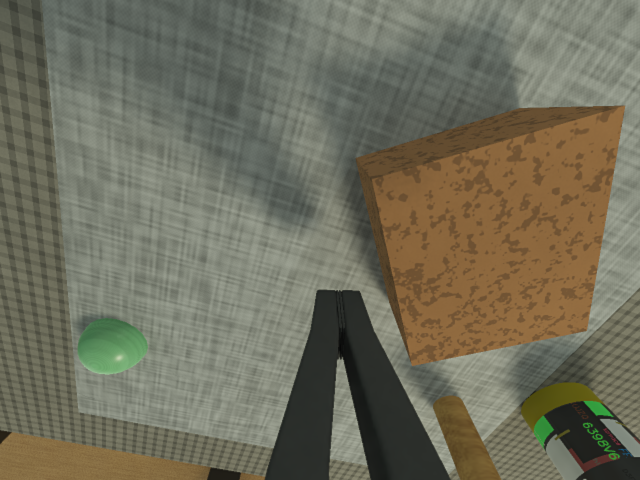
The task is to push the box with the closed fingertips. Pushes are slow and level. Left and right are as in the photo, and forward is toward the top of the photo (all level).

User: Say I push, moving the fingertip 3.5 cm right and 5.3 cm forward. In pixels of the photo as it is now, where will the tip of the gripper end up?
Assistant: (433, 192)

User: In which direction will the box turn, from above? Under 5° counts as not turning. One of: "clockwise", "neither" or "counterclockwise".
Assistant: clockwise
